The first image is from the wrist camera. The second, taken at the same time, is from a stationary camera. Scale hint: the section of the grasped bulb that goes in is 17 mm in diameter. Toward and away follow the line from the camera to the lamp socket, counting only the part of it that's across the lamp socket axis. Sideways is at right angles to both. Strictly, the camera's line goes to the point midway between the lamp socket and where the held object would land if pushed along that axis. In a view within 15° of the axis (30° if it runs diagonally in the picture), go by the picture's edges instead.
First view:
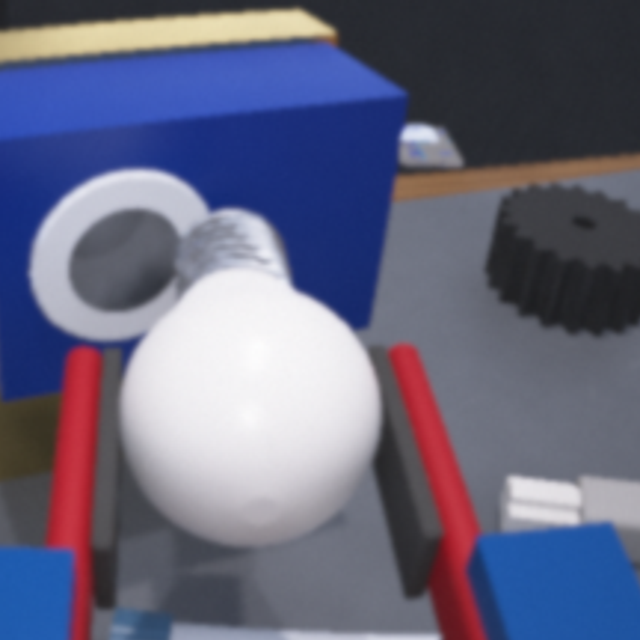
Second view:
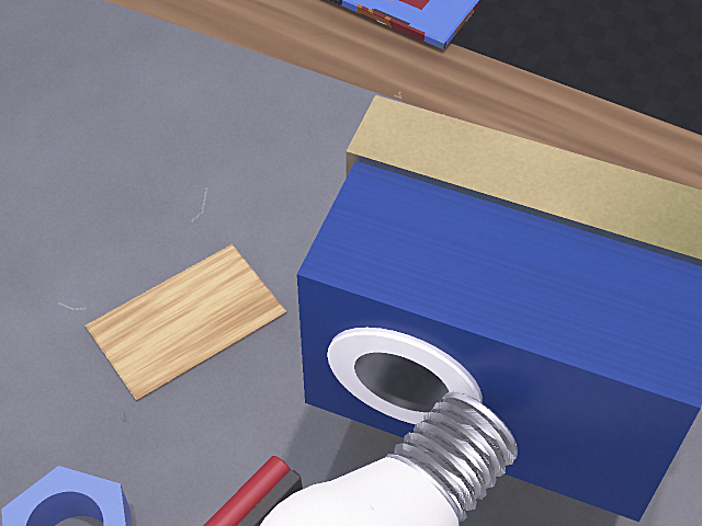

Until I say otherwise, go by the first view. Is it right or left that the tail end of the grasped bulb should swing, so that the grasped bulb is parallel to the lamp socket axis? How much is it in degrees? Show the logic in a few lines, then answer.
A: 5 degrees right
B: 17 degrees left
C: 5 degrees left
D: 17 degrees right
Leading end at [229, 254]
50 mm back along its center line: [259, 496]
If it were straight, that would be at [403, 468]
The difference has a component of 133.0 px left
At about 8.95 px/mm, that's 133.0 / 8.95 = 14.9 mm
Its tail end leans asin(14.9 / 50) = 17° that way, so its leading end points right
Answer: D
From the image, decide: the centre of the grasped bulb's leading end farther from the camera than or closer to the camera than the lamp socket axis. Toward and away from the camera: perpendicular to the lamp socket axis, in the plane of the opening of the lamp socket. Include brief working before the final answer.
The first view: leading end at [229, 254], lamp socket at [126, 261]
The second view: leading end at [481, 425], lamp socket at [401, 383]
Let g be the gap along the axis, d the offset away from the first view's camera, and s the offset to the right in the first view
s ≈ 13.2 mm
In the first view it looks 7.6 mm out along the axis: 0.59 g + 0.8 d - 0.06 s = 7.6
In the second view it looks 1.3 mm out along the axis: 0.88 g + 0.35 d - 0.31 s = 1.3
Solving: g = 2.8 mm, d = 8.4 mm
Answer: Farther
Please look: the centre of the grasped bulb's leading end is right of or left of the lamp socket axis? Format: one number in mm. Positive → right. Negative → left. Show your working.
Leading end at [229, 254], lamp socket at [126, 261]
Gap along the axis ≈ 2.8 mm
Pushed straight in, it lands at [222, 246]
Its miss has a component of 86.8 px right
Scale that way ≈ 6.57 px/mm
Offset = 86.8 / 6.57 = 13.2 mm
Answer: 13.2
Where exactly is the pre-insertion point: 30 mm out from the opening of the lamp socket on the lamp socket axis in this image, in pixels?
[202, 381]
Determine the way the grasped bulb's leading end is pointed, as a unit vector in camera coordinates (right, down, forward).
[0.00, -0.46, 0.89]
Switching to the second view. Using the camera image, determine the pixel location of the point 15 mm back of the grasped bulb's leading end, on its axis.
[426, 486]
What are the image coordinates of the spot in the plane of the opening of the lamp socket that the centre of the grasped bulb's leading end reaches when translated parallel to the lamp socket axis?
[486, 412]
